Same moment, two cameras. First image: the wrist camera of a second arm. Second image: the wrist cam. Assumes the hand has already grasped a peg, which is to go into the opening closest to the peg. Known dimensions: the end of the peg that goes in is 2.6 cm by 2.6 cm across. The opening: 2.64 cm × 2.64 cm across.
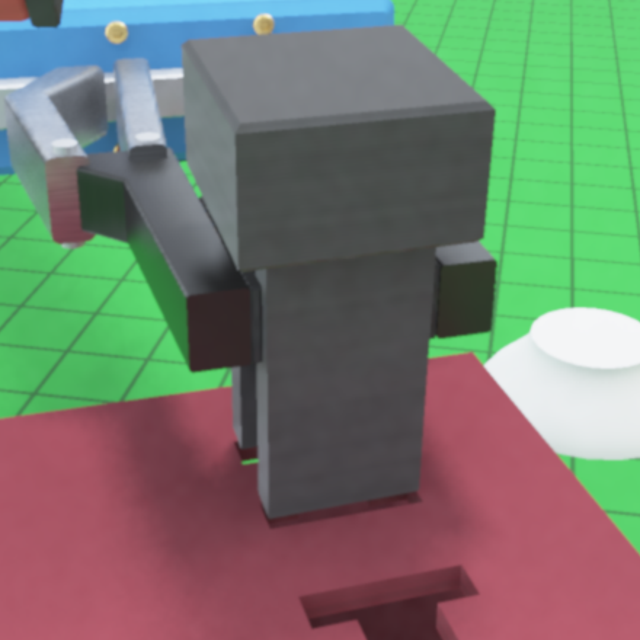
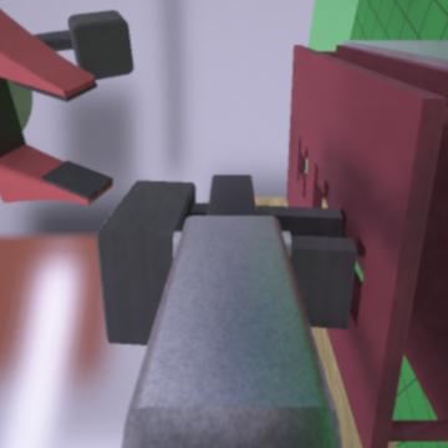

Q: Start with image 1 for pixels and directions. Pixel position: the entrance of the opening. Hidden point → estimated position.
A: (325, 470)

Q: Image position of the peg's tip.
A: (322, 457)

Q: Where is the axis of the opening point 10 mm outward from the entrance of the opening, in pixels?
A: (325, 422)

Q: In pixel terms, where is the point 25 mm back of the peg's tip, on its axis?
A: (325, 335)

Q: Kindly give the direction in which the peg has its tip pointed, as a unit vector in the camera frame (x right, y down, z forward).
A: [-0.03, 0.86, 0.51]

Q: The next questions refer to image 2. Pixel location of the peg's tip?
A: (342, 264)

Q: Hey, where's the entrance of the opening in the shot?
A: (348, 263)

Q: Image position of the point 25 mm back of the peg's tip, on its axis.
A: (262, 261)

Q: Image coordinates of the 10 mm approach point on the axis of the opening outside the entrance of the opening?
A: (316, 263)

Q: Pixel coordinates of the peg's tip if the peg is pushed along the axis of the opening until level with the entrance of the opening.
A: (349, 264)

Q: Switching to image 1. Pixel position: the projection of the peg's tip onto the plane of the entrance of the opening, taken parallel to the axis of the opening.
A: (322, 467)

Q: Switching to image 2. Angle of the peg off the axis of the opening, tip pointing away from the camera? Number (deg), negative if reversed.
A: -2

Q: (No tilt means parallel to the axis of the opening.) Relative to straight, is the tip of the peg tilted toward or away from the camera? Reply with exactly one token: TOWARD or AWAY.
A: TOWARD

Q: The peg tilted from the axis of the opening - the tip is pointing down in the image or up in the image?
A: Down

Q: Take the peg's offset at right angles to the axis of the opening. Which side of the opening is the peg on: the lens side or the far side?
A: the lens side

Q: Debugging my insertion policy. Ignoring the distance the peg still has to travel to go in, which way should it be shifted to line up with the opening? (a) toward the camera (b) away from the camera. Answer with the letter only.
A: b
